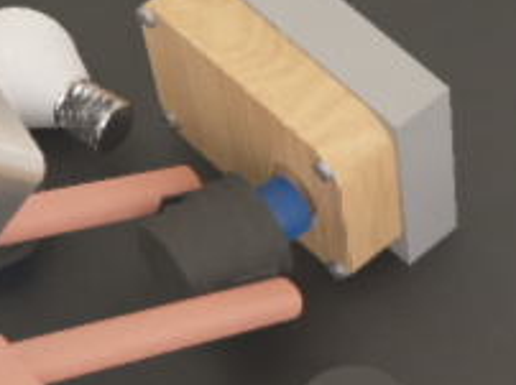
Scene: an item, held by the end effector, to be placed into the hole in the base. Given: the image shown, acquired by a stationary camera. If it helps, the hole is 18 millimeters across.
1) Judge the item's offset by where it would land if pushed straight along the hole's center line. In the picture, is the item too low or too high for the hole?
It's too low in the picture.
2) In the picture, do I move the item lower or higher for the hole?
Move it higher in the picture.
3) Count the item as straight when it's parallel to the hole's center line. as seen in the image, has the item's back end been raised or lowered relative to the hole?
it's been raised.
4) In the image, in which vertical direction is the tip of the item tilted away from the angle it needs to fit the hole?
Down
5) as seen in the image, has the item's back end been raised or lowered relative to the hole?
it's been raised.
